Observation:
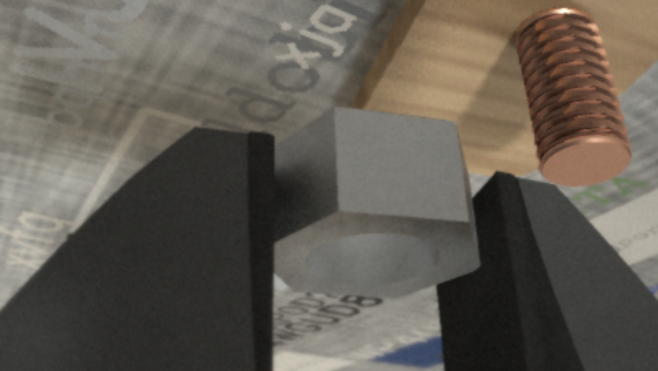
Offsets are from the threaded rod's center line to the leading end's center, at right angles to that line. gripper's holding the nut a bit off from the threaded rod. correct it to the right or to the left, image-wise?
to the right

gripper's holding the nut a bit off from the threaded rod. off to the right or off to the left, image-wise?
to the left

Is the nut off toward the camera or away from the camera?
toward the camera

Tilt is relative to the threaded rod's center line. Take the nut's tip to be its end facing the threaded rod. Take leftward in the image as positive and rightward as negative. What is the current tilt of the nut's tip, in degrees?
1.6°

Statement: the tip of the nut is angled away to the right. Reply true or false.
false

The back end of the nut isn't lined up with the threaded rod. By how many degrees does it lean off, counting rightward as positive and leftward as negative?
+1.6°
